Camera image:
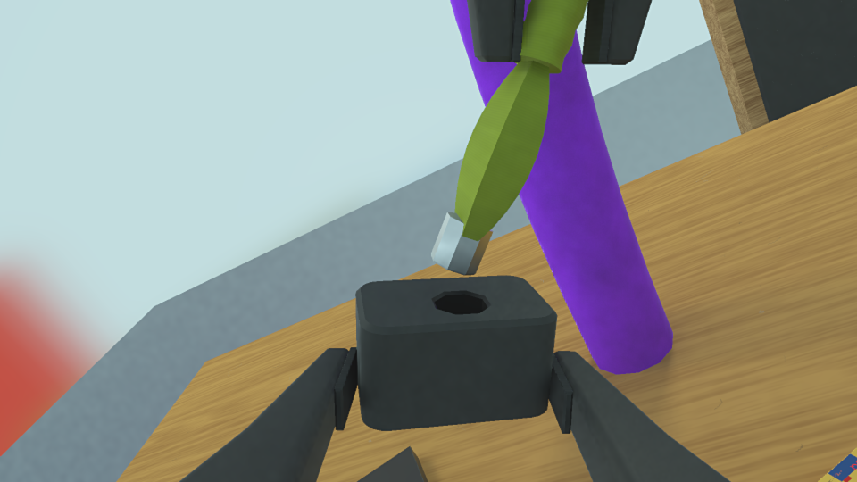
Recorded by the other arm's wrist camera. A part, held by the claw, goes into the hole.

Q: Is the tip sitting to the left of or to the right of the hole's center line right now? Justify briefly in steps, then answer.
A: Tip at (452, 265), hole at (461, 302)
Gap along the axis ≈ 7.9 mm
Pushed straight in, it lands at (451, 293)
Its miss has a component of 10.0 px to the left
Scale that way ≈ 3.88 px/mm
Offset = 10.0 / 3.88 = 2.6 mm
=> Left
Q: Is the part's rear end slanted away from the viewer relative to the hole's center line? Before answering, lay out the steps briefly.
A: If it were straight, the part would be seen about 70° from end-on
It's seen about 76° from end-on
Its rear end leans 76 - 70 = 6° away from the viewer, so its tip points toward the viewer
=> Yes
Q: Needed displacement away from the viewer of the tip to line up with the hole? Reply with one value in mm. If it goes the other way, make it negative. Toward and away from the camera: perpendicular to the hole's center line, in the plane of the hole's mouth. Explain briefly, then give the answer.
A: Tip at (452, 265), hole at (461, 302)
Gap along the axis ≈ 7.9 mm
Pushed straight in, it lands at (451, 293)
Its miss has a component of 7.7 px away from the viewer
Scale that way ≈ 1.57 px/mm
Offset = 7.7 / 1.57 = 4.9 mm
=> -4.9
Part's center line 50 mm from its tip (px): (528, 76)
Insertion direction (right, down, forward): [-0.02, 0.95, 0.31]
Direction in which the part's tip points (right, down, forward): [-0.35, 0.91, 0.22]
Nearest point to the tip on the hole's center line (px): (462, 272)
